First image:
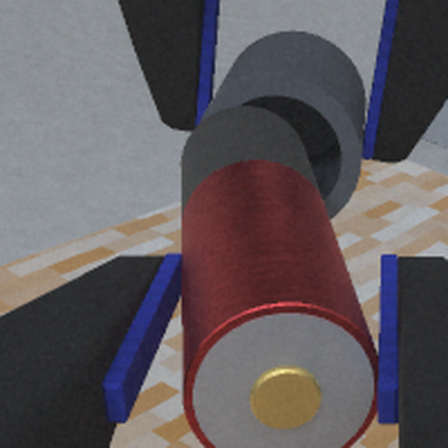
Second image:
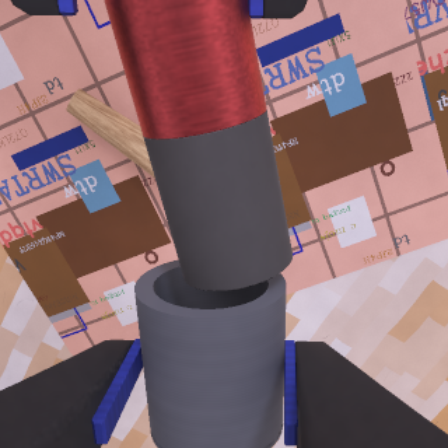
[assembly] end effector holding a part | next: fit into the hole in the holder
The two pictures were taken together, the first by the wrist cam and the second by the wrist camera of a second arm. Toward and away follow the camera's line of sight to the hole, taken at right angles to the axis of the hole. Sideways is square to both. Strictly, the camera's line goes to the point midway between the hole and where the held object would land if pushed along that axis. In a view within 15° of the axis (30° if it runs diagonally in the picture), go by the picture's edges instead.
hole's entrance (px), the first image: (277, 158)
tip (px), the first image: (244, 166)
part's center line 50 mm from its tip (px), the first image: (269, 305)
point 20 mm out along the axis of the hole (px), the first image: (264, 202)
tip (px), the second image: (238, 266)
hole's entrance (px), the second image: (211, 283)
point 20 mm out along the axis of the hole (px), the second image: (206, 177)
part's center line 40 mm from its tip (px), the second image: (183, 31)
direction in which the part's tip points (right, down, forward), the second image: [0.17, 0.84, 0.52]
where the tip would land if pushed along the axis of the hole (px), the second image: (238, 281)
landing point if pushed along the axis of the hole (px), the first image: (247, 160)
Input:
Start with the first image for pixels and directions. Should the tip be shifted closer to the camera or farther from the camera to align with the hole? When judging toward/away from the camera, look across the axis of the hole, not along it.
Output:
closer
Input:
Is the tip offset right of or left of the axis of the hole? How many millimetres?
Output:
left, 4.7 mm
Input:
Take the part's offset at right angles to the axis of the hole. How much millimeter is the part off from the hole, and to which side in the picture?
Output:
4.7 mm to the left
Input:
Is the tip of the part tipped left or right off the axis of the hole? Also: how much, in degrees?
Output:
left, 10°
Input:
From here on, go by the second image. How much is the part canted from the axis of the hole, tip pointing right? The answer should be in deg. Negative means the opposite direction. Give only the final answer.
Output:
11
